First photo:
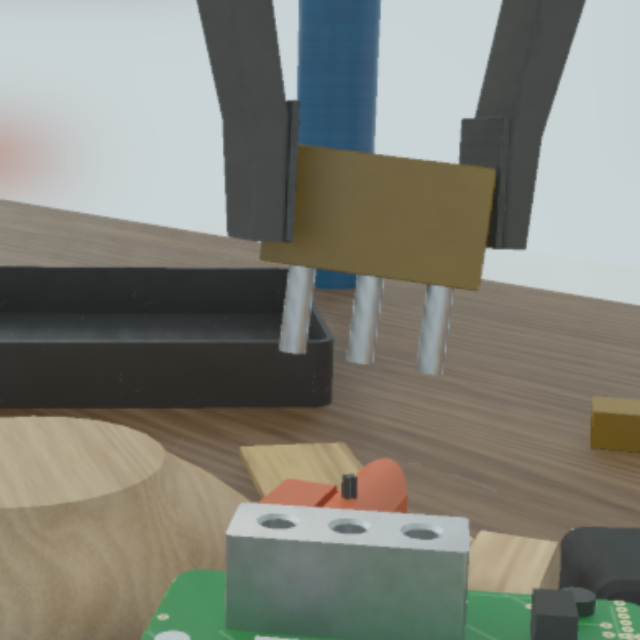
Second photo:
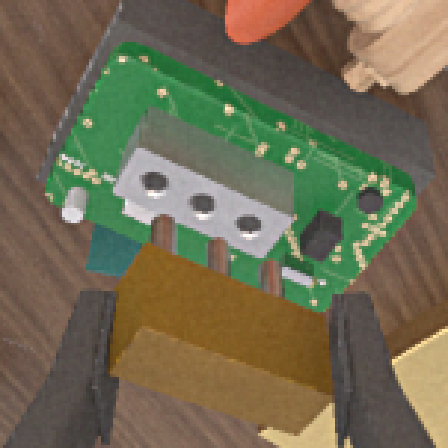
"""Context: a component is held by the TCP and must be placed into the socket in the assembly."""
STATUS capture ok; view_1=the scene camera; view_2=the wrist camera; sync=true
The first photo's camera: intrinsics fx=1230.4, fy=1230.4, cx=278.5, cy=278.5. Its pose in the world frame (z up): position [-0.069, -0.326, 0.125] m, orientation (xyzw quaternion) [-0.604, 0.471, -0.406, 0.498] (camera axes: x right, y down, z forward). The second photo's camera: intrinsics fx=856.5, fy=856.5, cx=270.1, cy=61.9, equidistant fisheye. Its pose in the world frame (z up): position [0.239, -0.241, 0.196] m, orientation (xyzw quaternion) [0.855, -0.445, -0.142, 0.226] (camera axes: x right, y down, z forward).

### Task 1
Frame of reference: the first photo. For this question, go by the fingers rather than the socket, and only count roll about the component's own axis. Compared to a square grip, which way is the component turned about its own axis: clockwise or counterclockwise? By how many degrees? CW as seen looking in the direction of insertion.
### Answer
Clockwise, 32°

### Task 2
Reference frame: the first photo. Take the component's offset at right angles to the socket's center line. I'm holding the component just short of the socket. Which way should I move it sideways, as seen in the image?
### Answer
Left.

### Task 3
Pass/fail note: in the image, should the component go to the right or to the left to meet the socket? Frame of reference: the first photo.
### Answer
To the left

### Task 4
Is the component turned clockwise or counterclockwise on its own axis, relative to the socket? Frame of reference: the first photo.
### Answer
Clockwise

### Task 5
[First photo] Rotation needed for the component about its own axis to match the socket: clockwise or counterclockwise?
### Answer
Counterclockwise

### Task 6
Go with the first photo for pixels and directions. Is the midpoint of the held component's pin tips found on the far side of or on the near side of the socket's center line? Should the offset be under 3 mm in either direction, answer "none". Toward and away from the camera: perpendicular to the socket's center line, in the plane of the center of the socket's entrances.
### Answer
Far side

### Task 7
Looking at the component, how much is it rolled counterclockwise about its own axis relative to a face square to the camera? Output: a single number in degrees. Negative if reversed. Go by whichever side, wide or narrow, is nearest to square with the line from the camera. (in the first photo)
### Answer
-6

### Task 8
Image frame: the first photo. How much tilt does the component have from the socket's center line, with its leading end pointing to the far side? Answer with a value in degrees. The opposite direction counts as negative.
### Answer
-5

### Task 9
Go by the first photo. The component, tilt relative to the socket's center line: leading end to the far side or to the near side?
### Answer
Near side

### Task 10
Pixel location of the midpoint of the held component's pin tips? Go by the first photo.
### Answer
(359, 361)

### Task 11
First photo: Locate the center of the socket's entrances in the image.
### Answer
(349, 526)

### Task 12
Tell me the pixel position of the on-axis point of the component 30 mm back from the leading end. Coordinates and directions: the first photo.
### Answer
(382, 188)

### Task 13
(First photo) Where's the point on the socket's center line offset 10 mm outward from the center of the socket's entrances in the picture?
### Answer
(351, 468)

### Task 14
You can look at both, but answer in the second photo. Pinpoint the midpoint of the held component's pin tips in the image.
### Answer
(217, 246)

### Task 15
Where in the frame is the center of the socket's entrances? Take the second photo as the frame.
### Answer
(202, 205)

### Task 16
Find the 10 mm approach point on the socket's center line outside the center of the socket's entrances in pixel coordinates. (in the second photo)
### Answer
(197, 235)

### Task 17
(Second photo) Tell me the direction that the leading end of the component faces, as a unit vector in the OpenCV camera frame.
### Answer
[-0.08, -0.48, 0.87]

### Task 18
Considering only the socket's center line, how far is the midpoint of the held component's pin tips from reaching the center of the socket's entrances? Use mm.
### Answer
25.1 mm

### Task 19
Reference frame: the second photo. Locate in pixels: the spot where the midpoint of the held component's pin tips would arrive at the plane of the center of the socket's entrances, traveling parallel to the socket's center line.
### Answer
(228, 167)

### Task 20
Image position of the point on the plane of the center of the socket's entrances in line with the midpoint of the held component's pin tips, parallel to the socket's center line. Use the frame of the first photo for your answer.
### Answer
(355, 499)

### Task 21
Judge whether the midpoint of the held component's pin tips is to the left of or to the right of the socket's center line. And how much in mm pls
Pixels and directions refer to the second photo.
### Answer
Right, 4.4 mm

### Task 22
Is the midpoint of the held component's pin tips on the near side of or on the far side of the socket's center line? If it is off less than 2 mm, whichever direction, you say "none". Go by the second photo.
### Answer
Near side
